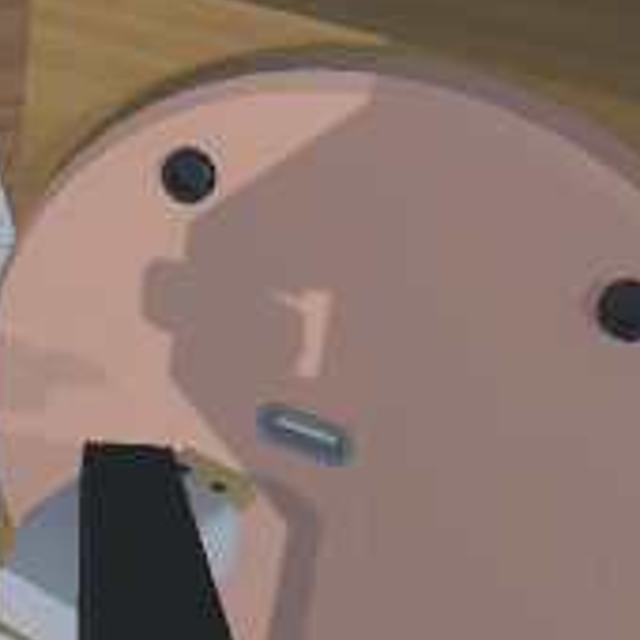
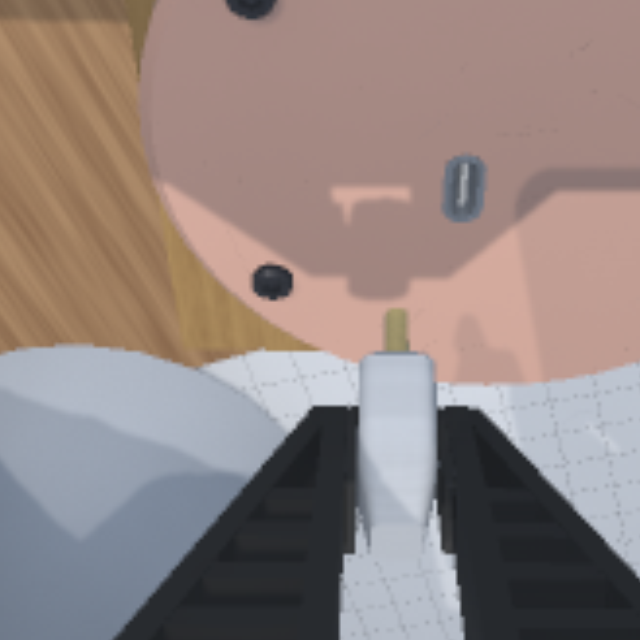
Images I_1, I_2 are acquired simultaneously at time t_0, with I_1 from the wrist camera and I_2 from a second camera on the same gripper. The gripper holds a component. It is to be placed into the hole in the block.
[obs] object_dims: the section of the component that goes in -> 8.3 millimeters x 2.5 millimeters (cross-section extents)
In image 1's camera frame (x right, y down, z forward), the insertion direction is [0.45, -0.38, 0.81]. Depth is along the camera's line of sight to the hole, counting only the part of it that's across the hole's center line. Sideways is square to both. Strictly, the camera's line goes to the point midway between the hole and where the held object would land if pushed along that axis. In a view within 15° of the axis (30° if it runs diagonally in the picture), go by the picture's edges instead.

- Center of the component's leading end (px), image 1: (219, 473)
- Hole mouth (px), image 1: (304, 434)
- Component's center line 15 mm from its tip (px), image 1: (117, 552)
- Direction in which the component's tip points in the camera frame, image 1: [0.59, -0.33, 0.74]
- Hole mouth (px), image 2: (463, 189)
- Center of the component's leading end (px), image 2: (396, 327)
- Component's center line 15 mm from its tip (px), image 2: (396, 450)
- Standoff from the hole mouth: 22.8 mm
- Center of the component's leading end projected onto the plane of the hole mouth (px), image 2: (396, 190)
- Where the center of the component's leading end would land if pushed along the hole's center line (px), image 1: (313, 363)
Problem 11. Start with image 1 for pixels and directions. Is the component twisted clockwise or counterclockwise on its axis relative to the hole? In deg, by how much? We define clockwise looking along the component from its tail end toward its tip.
0 degrees
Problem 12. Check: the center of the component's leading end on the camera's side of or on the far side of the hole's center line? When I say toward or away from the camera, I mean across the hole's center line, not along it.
Camera's side
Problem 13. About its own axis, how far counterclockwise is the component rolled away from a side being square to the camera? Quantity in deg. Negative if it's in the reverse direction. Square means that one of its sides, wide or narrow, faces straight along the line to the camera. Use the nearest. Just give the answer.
+34
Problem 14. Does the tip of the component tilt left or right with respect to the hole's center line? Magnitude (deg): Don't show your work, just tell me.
8 degrees right
